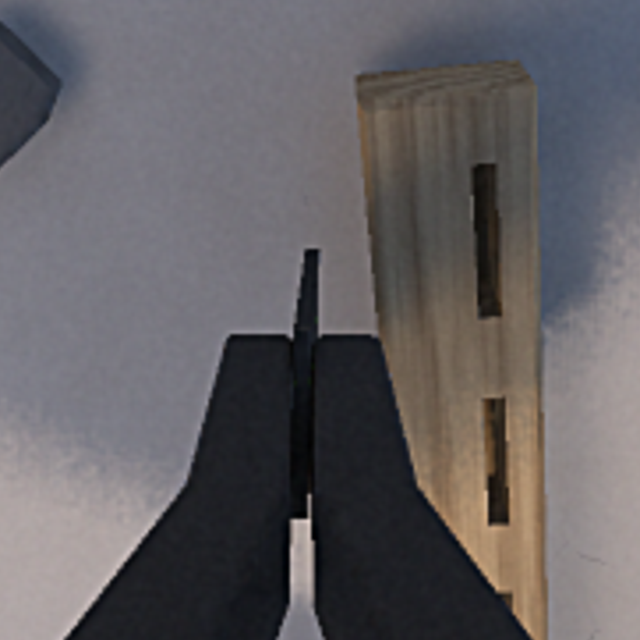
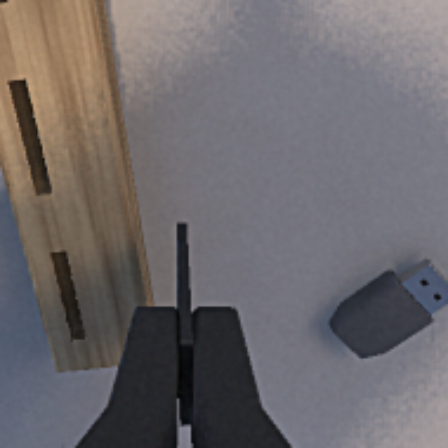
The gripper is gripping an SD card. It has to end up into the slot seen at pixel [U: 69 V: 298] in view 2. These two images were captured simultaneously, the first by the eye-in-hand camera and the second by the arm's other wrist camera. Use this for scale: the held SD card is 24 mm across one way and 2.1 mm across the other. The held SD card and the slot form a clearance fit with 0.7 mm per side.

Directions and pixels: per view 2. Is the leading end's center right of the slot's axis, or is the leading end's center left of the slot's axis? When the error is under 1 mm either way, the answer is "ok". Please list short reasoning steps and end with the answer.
Leading end at [181, 264], slot at [69, 298]
Gap along the axis ≈ 4.4 mm
Pushed straight in, it lands at [181, 253]
Its miss has a component of 106.4 px right
Scale that way ≈ 4.35 px/mm
Offset = 106.4 / 4.35 = 24.5 mm
Answer: Right
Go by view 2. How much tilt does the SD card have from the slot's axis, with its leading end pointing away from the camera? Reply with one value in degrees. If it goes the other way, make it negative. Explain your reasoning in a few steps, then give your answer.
If it were straight, the SD card would be seen about 34° from end-on
It's seen about 44° from end-on
Its back end leans 44 - 34 = 10° away from the camera, so its leading end points towards the camera
Answer: -10
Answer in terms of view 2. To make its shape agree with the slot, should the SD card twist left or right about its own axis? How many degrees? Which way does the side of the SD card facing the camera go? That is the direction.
Left, 7°
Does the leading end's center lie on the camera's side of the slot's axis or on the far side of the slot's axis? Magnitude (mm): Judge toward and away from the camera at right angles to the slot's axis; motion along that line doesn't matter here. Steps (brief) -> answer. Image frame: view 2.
View 2: leading end at [181, 264], slot at [69, 298]
View 1: leading end at [311, 325], slot at [487, 243]
Let g be the gap along the axis, d the offset away from view 2's camera, and s the offset to the right in view 2
s ≈ 24.4 mm
In view 2 it looks -11.9 mm out along the axis: 0.61 g + 0.78 d - 0.1 s = -11.9
In view 1 it looks 3.9 mm out along the axis: 0.46 g - 0.78 d - 0.42 s = 3.9
Solving: g = 4.4 mm, d = -15.6 mm
Answer: Camera's side, 15.6 mm
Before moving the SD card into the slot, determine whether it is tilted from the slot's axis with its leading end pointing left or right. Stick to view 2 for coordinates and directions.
Left
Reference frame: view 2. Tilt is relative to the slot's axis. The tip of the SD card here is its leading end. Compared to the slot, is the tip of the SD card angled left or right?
Left.
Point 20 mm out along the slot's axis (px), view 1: [509, 311]
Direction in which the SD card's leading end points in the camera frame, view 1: [0.04, -0.19, 0.98]
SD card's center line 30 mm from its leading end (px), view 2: [185, 378]
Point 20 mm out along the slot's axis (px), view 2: [55, 357]
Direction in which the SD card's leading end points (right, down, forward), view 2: [-0.04, -0.60, 0.80]
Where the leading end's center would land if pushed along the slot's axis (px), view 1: [311, 311]
